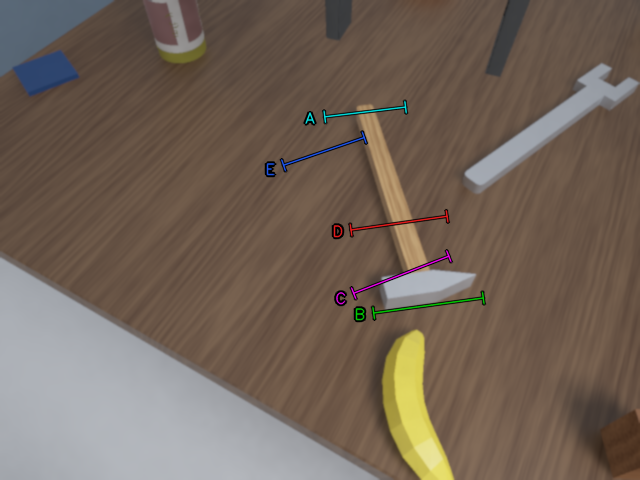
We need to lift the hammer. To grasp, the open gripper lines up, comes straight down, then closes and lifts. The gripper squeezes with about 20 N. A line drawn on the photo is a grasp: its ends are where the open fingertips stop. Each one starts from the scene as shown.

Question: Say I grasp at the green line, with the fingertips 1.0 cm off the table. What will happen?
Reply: It slips out as the fingers close.

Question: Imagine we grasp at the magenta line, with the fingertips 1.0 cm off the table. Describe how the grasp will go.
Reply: It's held firmly, and lifts cleanly.

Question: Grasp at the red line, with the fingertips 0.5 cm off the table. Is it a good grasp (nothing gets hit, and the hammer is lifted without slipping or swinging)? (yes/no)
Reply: yes
